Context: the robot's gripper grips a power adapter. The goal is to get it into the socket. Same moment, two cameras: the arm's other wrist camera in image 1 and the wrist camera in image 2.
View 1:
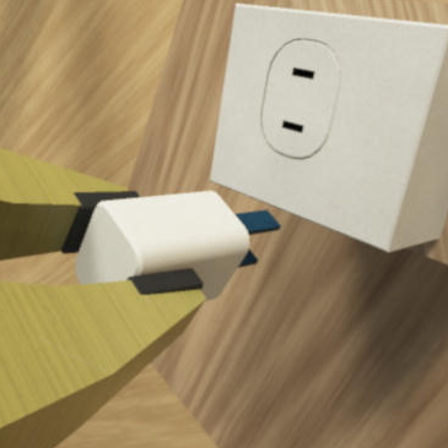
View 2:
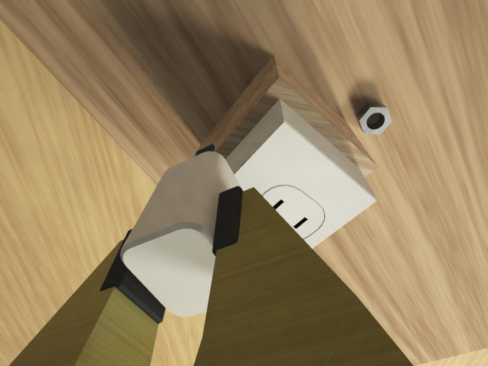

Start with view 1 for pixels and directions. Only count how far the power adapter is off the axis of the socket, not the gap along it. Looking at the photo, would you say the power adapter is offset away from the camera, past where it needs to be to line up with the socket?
Yes
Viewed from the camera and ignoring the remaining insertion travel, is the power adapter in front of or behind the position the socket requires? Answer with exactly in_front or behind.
behind
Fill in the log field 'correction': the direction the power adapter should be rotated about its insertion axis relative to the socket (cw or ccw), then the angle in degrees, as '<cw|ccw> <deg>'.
ccw 24.4
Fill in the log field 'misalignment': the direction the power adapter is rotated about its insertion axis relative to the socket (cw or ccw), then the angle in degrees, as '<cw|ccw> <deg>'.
cw 24.4
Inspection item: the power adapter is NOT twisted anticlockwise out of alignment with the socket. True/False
True
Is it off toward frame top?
No
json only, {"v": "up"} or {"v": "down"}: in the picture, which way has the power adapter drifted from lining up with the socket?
{"v": "down"}
